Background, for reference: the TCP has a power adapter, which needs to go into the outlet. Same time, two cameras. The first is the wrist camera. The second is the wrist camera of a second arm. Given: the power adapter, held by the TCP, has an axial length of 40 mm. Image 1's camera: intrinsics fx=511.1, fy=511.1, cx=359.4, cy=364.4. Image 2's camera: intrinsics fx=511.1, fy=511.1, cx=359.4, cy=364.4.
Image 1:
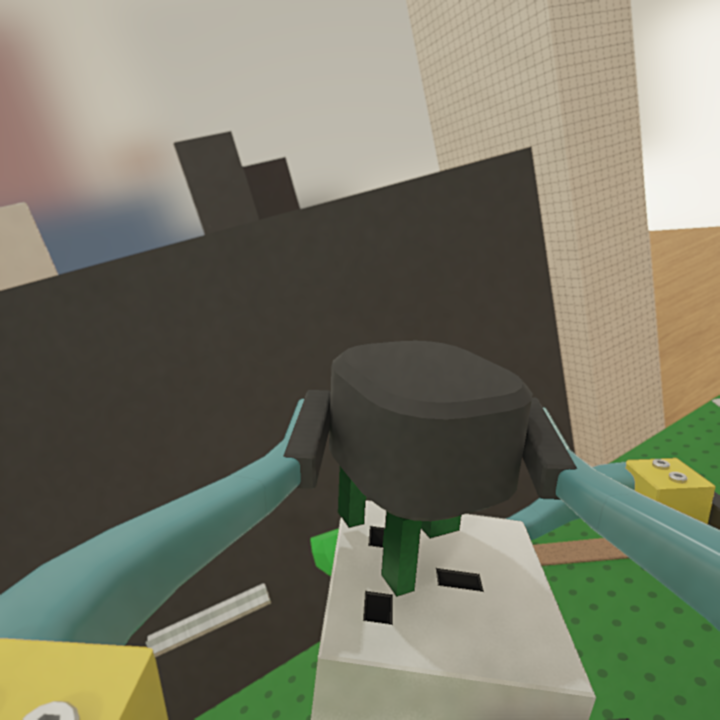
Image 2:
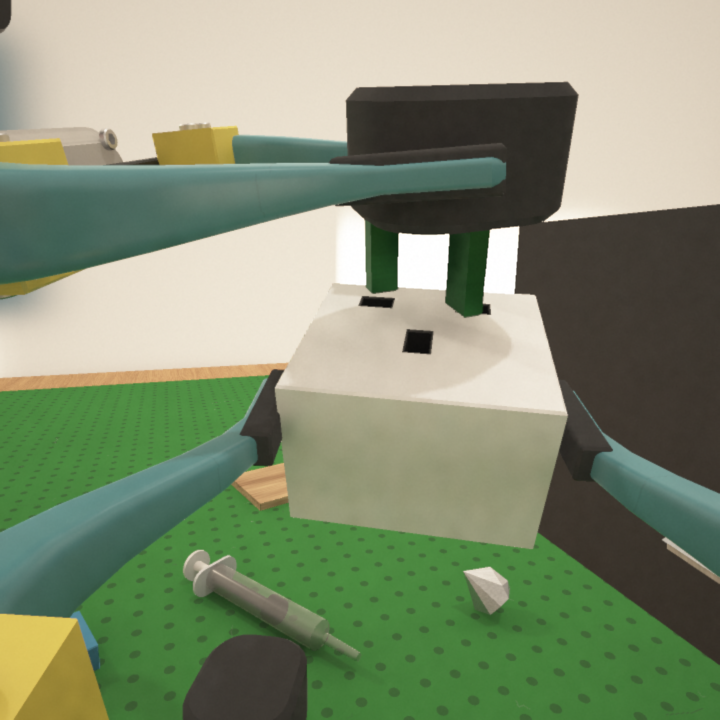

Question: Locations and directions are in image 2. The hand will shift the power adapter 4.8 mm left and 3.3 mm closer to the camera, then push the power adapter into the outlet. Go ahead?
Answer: Not yet. Tilt the power adapter's tail end 4° closer to the camera, pivoting on its leading end. Roll it 29° clockwise, as seen from its tail end. Then make that move, and slide it straight in.
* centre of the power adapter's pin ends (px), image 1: (410, 539)
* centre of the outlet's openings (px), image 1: (424, 574)
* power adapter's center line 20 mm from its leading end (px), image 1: (418, 458)
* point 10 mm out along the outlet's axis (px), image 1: (431, 534)
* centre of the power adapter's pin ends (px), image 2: (445, 298)
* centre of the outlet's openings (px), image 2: (421, 324)
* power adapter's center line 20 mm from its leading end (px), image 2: (451, 201)
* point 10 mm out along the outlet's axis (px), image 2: (423, 280)
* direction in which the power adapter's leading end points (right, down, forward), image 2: [0.02, 0.88, 0.48]
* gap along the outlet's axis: 4.9 mm
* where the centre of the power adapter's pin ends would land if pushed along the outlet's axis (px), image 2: (443, 318)
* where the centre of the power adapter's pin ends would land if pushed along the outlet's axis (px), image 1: (407, 558)
